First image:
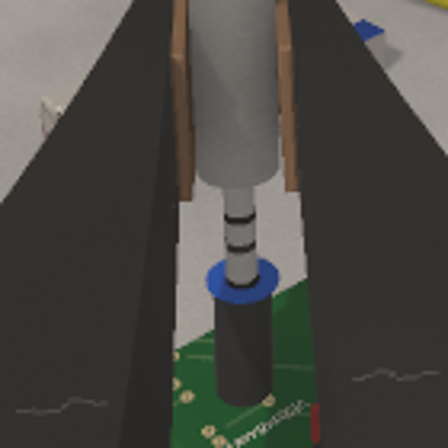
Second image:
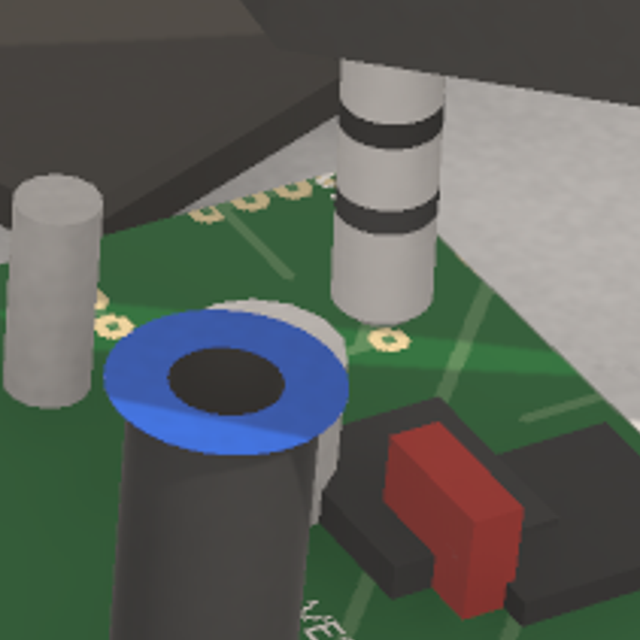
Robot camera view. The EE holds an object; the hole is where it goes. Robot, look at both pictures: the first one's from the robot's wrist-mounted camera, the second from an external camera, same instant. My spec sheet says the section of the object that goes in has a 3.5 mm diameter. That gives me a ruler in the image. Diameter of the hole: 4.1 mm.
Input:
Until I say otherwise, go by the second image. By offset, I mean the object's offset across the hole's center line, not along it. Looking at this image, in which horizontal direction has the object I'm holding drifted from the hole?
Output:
To the right.
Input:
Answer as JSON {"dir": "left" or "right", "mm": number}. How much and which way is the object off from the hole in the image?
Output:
{"dir": "right", "mm": 5.1}
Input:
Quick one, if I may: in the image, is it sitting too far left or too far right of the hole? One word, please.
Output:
right
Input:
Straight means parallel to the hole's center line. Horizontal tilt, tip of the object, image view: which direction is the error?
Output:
Right
